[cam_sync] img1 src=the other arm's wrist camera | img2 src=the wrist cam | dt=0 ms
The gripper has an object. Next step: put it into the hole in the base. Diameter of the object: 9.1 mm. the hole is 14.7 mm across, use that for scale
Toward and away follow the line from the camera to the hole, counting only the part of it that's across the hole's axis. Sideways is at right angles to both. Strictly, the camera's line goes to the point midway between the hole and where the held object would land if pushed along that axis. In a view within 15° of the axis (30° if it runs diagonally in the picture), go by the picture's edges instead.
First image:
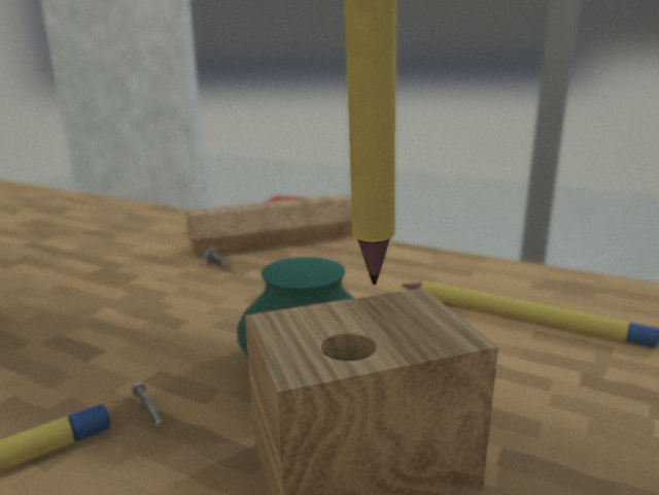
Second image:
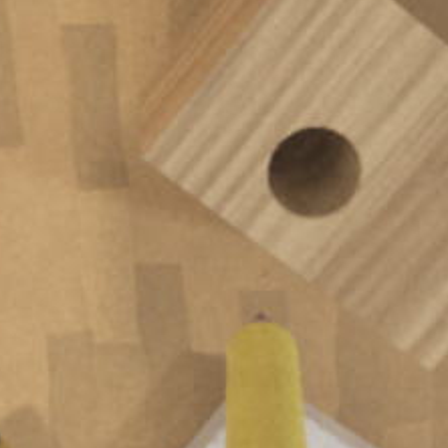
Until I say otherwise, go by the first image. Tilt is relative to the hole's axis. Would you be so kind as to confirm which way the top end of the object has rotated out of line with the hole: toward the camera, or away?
Toward
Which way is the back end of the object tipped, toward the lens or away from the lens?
Toward the lens
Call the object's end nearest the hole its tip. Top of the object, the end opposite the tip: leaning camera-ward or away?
Camera-ward
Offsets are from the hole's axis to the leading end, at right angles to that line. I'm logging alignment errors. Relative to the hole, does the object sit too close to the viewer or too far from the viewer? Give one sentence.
It sits too close to the viewer.
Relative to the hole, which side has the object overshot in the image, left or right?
Right
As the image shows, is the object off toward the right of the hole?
Yes
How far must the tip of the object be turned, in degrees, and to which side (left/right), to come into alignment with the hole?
1.7 degrees, left
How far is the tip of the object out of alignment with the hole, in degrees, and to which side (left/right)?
1.7 degrees, right
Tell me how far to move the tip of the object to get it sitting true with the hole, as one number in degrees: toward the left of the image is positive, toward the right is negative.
1.7°
